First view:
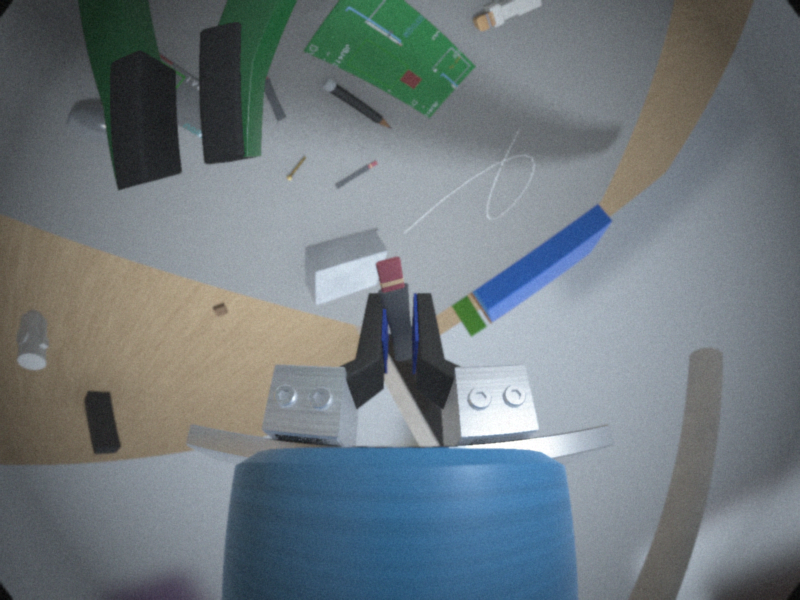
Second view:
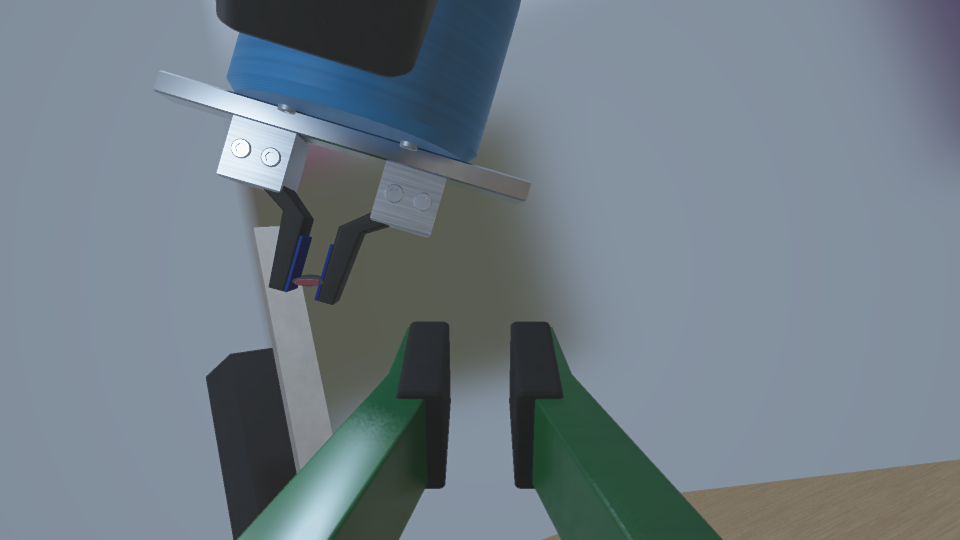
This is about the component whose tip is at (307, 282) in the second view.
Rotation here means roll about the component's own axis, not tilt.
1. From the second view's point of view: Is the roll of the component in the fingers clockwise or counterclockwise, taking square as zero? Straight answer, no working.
counterclockwise
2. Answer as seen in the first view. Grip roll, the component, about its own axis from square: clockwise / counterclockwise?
counterclockwise
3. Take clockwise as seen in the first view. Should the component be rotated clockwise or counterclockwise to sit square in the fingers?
clockwise
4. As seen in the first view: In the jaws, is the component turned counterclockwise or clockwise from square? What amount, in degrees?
counterclockwise, 14.4 degrees
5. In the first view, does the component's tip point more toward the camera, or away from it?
toward
